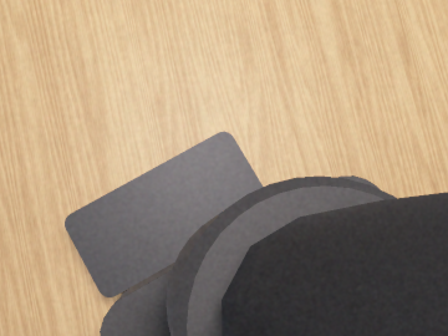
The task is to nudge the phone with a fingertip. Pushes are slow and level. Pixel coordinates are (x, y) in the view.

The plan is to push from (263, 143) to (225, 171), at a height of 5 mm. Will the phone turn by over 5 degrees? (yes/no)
no

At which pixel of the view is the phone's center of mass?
(167, 213)
